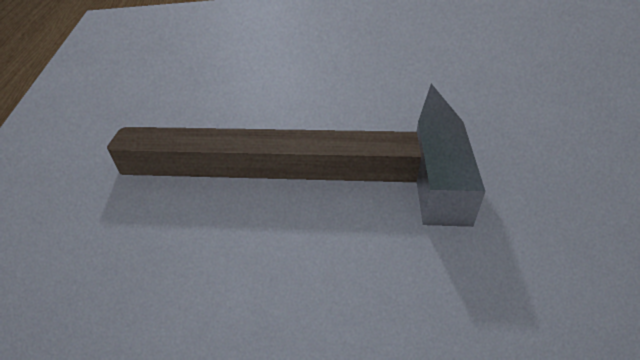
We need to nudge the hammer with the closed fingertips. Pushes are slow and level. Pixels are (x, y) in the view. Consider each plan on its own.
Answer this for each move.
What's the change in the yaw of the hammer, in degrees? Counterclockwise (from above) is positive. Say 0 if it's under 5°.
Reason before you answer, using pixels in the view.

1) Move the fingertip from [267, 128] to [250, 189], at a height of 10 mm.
Center of mass: [421, 156]
Looking along the push, its line passes 115 mm right of the center of mass.
Pushing on the right turns it counterclockwise.
Answer: 24

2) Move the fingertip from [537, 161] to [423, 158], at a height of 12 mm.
Center of mass: [421, 156]
Looking along the push, its line passes 1 mm right of the center of mass.
That leaves almost no lever to turn it.
Answer: 0

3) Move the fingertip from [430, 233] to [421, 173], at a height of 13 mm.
Center of mass: [421, 156]
Looking along the push, its line passes 1 mm left of the center of mass.
That leaves almost no lever to turn it.
Answer: 0
